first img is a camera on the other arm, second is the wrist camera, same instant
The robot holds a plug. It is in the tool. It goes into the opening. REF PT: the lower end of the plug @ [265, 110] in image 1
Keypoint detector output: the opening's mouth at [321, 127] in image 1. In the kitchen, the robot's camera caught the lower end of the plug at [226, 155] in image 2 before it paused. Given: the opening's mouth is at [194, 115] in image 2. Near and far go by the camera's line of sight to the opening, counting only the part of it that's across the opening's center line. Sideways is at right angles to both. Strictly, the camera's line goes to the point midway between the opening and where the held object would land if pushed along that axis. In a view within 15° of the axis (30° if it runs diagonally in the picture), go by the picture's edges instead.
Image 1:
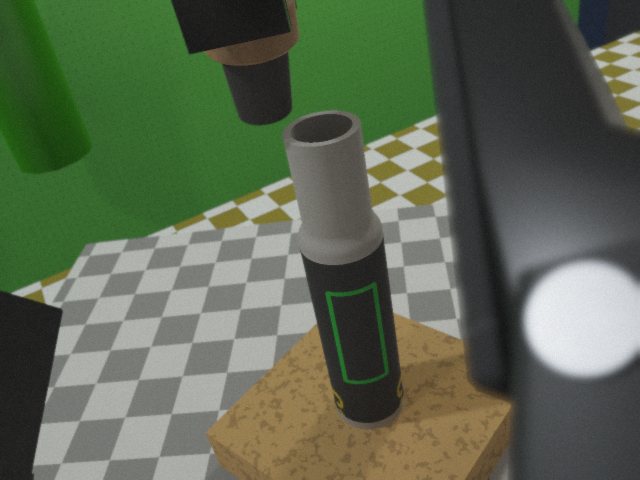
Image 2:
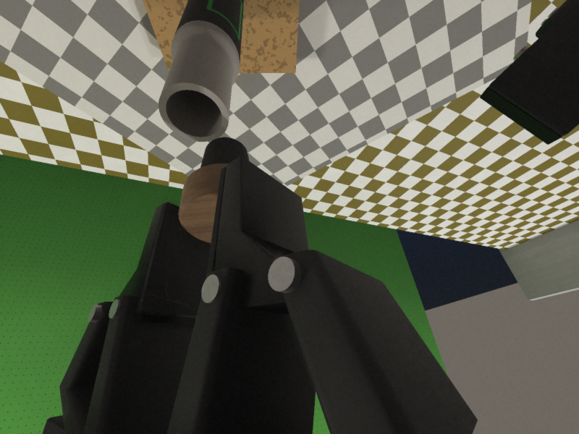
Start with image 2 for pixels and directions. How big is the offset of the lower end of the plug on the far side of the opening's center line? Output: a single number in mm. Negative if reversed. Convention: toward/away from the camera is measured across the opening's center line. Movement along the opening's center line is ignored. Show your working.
Image 2: leading end at [226, 155], opening at [194, 115]
Image 1: leading end at [265, 110], opening at [321, 127]
Let g be the gap along the axis, d the offset away from image 2's camera, and s the offset to the right in image 2
s ≈ 12.3 mm
In image 2 it looks 9.8 mm out along the axis: 0.6 g + 0.79 d - 0.08 s = 9.8
In image 1 it looks 7.6 mm out along the axis: 0.91 g + 0.37 d - 0.19 s = 7.6
Solving: g = 7.8 mm, d = 7.8 mm
=> 7.8
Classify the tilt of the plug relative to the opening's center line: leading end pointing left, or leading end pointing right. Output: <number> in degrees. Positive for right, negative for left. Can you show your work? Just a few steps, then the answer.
Leading end at [226, 155]
10 mm back along its center line: [226, 173]
If it were straight, that would be at [224, 176]
The difference has a component of 0.7 px right
At about 3.05 px/mm, that's 0.7 / 3.05 = 0.2 mm
Its tail end leans asin(0.2 / 10) = 1° that way, so its leading end points left
=> -1
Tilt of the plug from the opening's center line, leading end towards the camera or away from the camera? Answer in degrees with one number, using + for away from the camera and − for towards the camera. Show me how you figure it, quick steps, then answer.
If it were straight, the plug would be seen about 44° from end-on
It's seen about 36° from end-on
Its tail end leans 44 - 36 = 8° towards the camera, so its leading end points away from the camera
=> 8
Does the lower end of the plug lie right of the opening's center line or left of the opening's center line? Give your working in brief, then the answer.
Leading end at [226, 155], opening at [194, 115]
Gap along the axis ≈ 7.8 mm
Pushed straight in, it lands at [228, 141]
Its miss has a component of 36.6 px right
Scale that way ≈ 2.97 px/mm
Offset = 36.6 / 2.97 = 12.3 mm
=> right
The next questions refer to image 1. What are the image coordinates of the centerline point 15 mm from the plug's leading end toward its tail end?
[255, 60]
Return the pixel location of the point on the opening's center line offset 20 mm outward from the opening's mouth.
[309, 59]
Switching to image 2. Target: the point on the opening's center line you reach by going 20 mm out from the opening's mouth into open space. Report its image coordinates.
[186, 157]
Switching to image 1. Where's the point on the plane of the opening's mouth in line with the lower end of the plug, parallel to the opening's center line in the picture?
[271, 135]
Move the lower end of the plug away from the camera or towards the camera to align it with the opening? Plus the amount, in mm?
towards, 1.8 mm
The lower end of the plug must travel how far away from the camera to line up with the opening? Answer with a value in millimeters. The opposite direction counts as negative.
-1.8
